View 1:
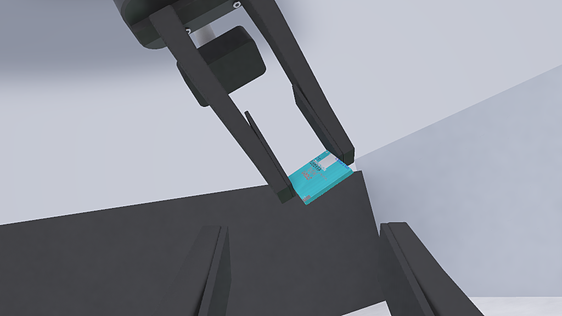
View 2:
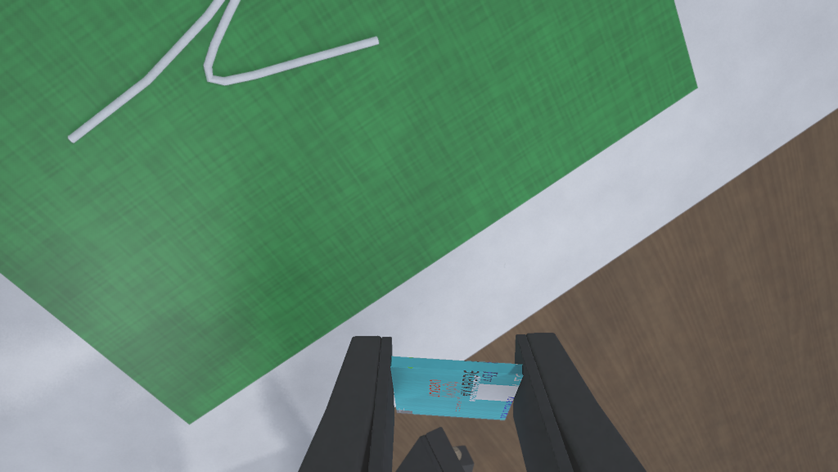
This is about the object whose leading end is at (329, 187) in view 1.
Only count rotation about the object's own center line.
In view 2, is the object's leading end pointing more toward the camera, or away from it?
away
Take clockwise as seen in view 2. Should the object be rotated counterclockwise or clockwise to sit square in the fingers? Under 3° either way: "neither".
counterclockwise
